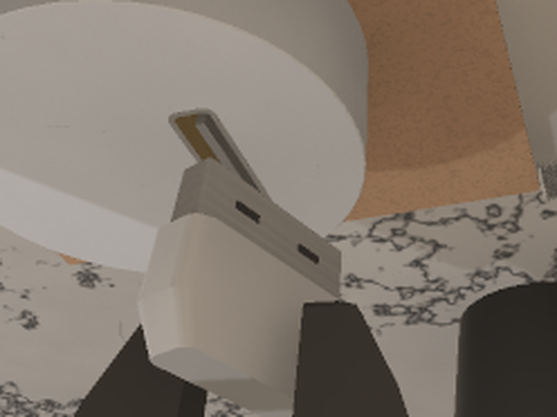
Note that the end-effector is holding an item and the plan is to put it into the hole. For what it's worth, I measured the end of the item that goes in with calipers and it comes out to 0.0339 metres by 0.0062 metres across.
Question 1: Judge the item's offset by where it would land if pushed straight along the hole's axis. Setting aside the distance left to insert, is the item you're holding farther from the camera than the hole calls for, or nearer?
Nearer
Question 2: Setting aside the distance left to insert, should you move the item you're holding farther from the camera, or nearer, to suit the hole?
Farther
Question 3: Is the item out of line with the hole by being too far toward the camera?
Yes
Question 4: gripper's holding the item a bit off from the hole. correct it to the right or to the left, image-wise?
to the left
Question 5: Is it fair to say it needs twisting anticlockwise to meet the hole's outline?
No
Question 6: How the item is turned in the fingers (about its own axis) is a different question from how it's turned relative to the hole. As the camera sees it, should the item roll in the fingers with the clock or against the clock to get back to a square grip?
with the clock
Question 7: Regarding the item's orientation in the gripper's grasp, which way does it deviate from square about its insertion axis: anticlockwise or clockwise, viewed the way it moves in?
Anticlockwise
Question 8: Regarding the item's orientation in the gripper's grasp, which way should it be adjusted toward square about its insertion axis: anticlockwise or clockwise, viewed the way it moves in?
Clockwise
